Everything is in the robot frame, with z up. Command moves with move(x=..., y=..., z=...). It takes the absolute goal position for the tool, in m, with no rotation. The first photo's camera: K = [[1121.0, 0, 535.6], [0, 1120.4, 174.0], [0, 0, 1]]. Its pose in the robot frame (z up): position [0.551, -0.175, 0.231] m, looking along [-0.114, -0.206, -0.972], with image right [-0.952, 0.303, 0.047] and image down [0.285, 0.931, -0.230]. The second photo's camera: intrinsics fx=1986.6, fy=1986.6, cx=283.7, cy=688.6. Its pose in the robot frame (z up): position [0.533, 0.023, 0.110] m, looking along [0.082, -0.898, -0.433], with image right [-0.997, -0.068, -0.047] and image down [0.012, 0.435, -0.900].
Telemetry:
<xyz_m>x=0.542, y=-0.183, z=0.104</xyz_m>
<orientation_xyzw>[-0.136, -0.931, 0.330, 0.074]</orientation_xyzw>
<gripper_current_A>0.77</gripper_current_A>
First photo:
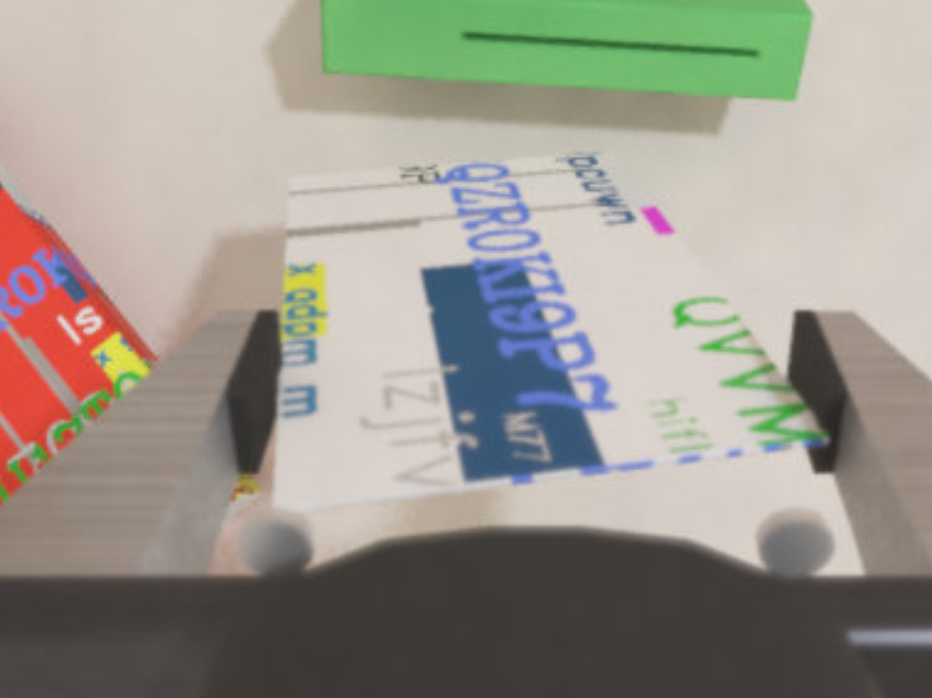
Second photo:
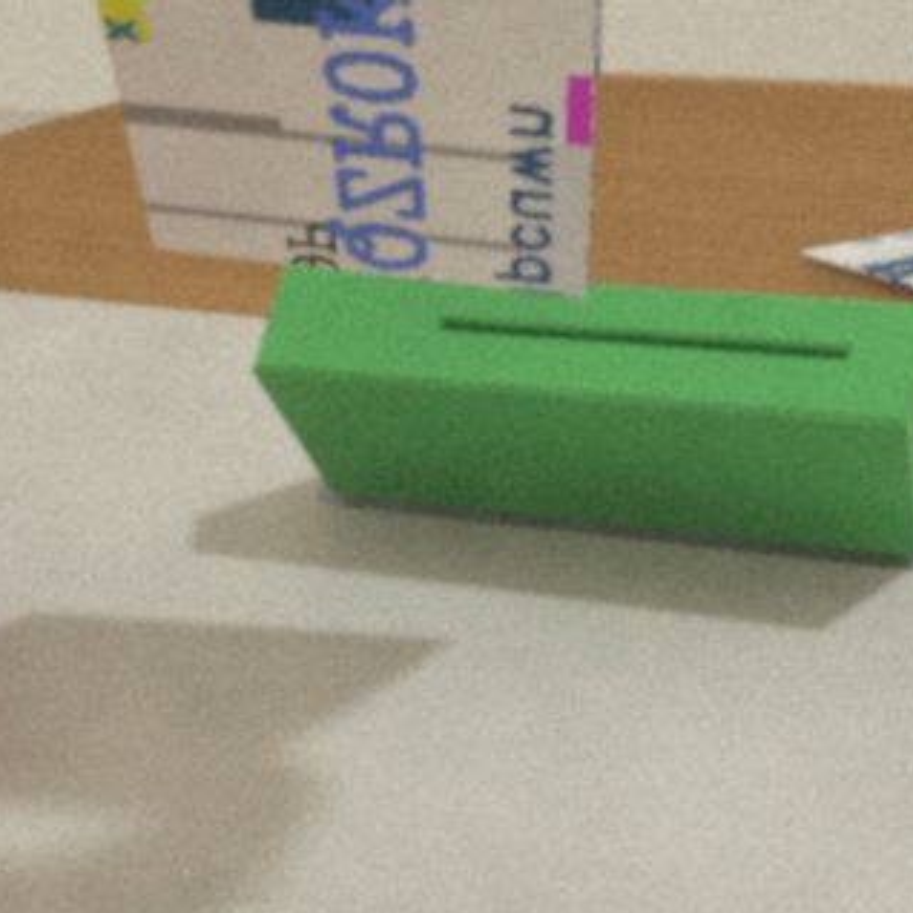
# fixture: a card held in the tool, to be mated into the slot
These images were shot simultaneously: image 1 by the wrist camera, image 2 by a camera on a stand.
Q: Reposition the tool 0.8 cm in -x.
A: move(x=0.534, y=-0.183, z=0.104)
